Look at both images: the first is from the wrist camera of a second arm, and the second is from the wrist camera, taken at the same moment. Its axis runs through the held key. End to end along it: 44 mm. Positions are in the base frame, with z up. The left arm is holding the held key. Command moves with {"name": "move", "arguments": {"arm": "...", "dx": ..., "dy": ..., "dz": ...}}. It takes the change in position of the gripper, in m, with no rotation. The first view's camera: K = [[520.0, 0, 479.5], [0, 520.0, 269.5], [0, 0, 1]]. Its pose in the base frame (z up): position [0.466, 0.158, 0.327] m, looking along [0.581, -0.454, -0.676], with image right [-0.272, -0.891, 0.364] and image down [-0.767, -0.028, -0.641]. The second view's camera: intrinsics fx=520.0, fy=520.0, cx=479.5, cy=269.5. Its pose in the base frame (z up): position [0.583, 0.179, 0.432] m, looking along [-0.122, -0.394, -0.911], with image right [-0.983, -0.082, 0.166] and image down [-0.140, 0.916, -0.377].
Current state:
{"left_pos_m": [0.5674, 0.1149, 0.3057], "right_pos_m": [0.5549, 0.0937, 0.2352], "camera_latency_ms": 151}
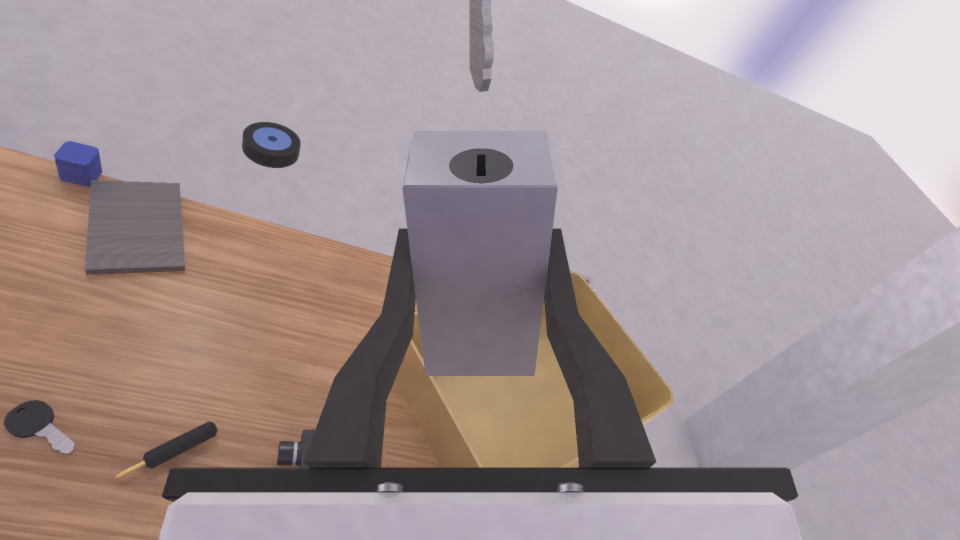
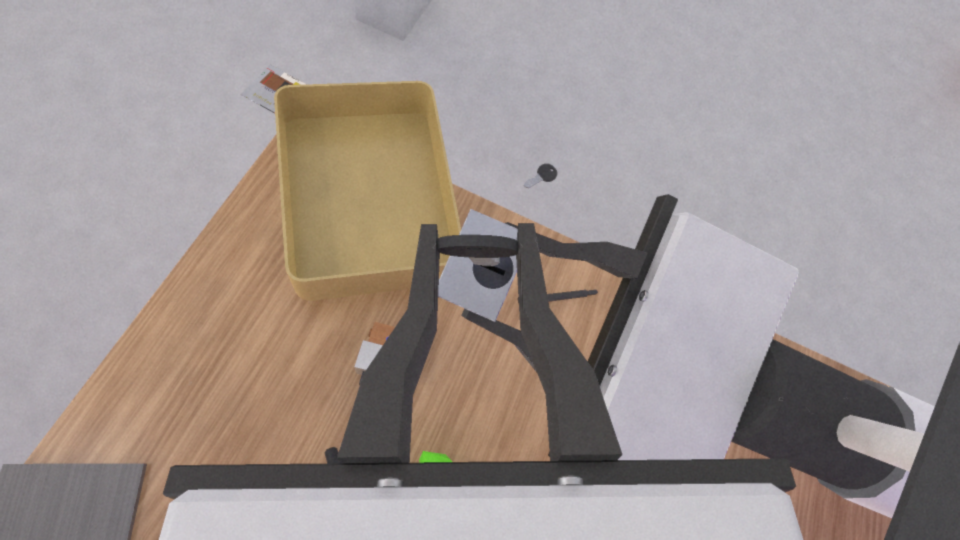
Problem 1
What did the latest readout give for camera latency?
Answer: 151 ms
